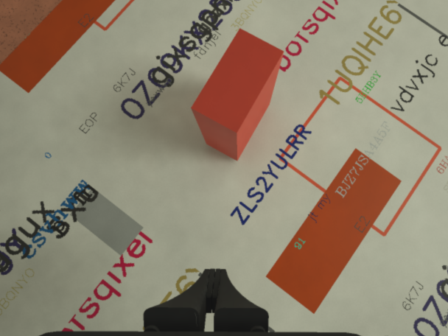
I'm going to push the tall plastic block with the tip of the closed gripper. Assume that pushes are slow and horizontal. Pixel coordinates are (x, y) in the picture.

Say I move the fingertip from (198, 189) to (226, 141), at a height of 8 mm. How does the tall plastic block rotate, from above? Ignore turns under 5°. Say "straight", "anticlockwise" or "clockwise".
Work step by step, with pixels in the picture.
In the picture, it goes mostly up.
The center of mass is at (238, 105). Projected to the push's height, it's at (238, 121).
The push's line passes through the center of mass.
Pushing up, through the center of mass, slides it with almost no turn.
Answer: straight
